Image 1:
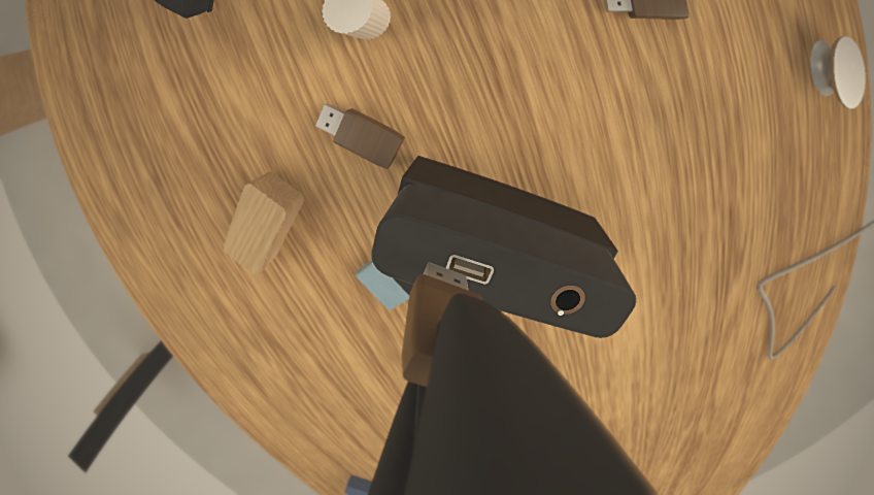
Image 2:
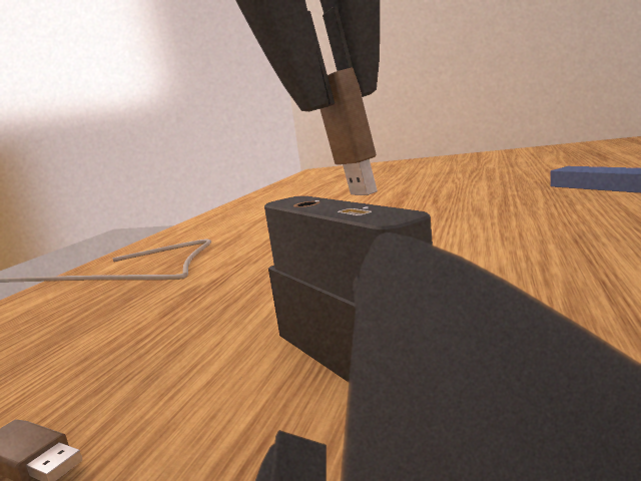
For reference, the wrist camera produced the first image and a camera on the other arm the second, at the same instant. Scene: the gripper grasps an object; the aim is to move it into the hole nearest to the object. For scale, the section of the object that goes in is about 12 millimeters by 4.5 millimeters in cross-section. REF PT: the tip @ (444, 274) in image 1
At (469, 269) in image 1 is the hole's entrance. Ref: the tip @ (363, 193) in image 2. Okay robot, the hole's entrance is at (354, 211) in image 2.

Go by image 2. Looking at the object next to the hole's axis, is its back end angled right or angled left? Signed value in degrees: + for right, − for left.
-8
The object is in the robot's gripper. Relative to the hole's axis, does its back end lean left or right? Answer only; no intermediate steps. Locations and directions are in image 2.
Left
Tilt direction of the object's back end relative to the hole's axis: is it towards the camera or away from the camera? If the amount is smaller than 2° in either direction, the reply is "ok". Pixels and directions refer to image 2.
ok
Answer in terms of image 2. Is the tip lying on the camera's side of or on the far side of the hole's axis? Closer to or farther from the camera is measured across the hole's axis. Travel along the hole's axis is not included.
Camera's side
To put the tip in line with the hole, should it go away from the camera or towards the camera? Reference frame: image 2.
Away
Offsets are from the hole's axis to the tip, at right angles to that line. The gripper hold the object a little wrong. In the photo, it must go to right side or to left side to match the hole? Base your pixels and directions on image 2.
Left side
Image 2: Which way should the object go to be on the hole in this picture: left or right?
left
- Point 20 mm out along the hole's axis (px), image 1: (466, 309)
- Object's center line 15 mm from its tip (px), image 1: (445, 302)
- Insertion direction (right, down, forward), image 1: [0.12, -0.47, 0.88]
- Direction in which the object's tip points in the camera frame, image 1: [0.00, -0.40, 0.92]
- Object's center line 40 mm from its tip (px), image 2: (334, 80)
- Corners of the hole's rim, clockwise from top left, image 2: (338, 211), (349, 208), (370, 211), (358, 215)
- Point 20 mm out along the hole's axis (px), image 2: (347, 158)
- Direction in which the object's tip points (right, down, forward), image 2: [0.27, 0.94, 0.22]
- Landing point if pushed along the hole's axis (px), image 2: (366, 213)
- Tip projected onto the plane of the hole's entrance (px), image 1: (447, 261)
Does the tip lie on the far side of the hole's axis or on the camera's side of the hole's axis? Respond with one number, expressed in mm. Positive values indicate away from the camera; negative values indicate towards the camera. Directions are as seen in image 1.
-1.8
